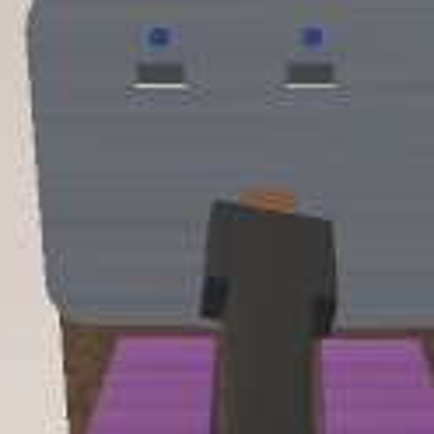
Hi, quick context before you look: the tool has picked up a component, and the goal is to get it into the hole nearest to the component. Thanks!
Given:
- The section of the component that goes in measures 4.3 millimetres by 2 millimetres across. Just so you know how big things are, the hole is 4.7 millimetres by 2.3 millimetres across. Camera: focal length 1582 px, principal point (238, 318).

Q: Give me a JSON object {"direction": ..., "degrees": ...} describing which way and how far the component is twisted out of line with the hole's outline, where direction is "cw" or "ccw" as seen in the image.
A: {"direction": "cw", "degrees": 11}
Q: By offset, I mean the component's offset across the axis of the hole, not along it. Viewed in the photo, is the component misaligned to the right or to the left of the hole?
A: Left
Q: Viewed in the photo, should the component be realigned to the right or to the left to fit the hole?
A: Right
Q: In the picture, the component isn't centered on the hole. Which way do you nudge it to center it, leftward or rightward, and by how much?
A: Rightward, 4.2 mm
